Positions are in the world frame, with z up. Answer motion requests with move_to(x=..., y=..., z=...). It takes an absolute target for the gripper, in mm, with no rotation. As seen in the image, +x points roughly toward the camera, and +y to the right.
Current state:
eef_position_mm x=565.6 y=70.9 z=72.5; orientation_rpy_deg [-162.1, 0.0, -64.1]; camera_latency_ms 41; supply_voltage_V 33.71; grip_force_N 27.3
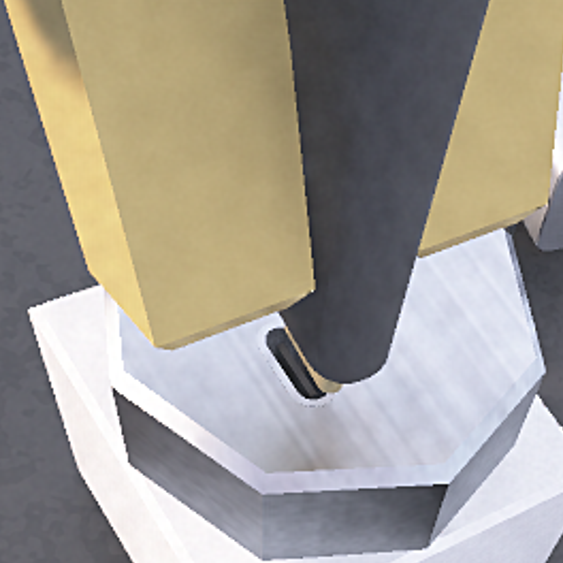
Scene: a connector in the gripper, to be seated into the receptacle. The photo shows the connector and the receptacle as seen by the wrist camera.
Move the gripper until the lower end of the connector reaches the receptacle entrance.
move_to(x=563.2, y=69.7, z=68.8)
